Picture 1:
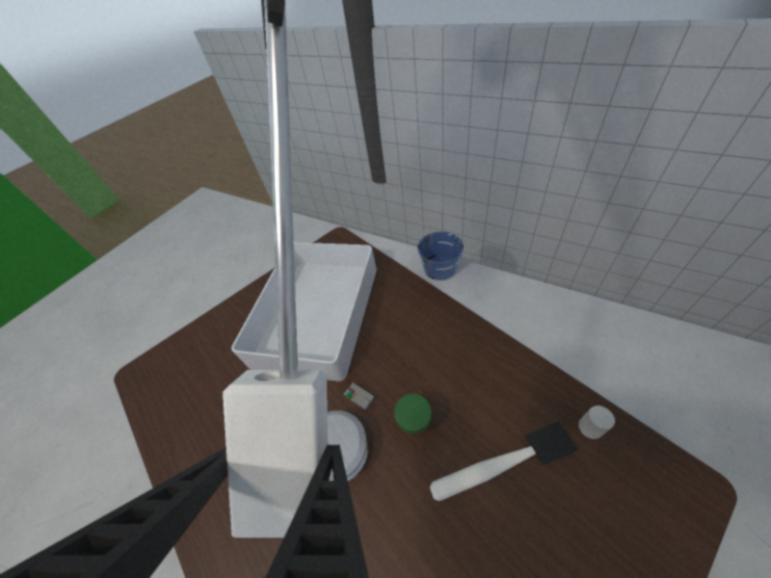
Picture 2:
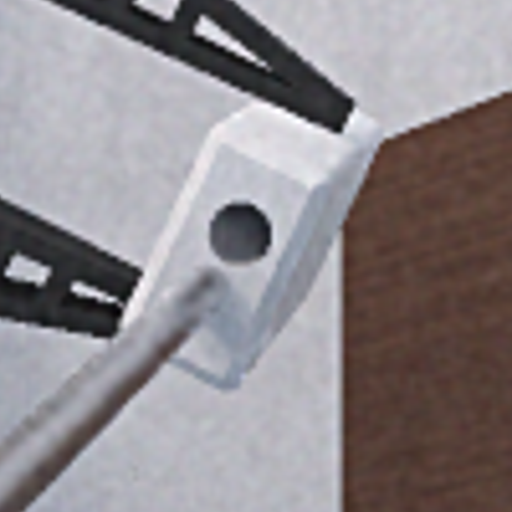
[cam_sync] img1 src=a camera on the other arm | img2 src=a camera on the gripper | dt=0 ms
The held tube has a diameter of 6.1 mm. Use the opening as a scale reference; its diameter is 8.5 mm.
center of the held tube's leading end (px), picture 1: (289, 375)
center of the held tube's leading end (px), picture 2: (205, 288)
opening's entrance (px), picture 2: (240, 234)
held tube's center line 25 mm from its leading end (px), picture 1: (286, 305)
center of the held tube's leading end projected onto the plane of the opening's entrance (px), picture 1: (289, 377)

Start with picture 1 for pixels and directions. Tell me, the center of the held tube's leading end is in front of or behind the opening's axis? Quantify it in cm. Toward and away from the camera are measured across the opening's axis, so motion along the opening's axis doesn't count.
0.4 cm in front
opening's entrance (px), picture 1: (267, 376)
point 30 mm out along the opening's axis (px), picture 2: (184, 285)

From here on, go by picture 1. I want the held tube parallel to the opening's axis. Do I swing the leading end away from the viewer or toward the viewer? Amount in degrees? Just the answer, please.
0°
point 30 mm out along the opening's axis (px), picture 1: (263, 291)
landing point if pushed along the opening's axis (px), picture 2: (206, 287)

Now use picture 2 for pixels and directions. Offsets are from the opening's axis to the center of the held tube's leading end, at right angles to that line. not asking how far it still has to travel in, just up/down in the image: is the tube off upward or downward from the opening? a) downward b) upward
a

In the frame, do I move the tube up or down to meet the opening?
up

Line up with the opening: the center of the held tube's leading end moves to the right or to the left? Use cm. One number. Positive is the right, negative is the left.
0.4
